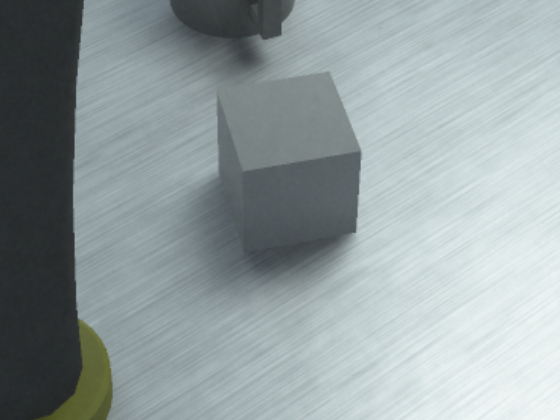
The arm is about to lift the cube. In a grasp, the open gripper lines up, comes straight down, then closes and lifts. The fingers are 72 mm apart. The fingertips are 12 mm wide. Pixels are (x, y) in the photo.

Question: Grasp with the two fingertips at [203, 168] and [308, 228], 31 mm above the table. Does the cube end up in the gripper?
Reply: No
